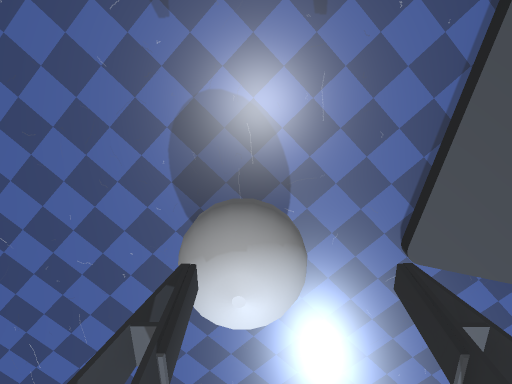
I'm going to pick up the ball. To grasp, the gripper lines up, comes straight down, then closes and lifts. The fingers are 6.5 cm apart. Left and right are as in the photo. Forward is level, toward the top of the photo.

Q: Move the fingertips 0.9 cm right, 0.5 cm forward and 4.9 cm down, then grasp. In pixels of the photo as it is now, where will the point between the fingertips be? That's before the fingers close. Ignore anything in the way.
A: [306, 206]

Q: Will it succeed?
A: No

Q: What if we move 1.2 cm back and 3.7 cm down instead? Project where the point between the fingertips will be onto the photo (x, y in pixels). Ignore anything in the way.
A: [287, 252]
